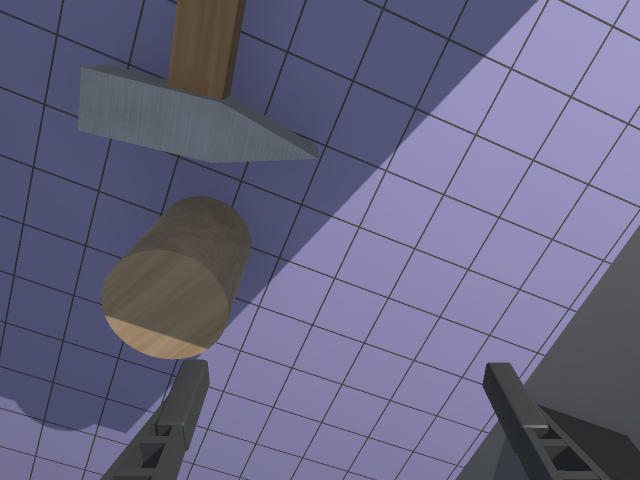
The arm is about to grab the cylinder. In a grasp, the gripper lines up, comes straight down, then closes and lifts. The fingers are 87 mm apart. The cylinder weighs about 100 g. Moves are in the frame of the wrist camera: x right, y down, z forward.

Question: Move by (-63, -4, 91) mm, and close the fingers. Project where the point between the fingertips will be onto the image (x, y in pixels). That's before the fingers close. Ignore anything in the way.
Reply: (213, 313)

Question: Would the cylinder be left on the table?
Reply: Yes.

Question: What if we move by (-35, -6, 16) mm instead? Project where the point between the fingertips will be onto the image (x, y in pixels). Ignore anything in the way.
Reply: (242, 344)

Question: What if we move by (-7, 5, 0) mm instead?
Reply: (323, 388)

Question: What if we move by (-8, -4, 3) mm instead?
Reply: (322, 359)

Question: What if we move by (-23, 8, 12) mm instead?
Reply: (277, 387)
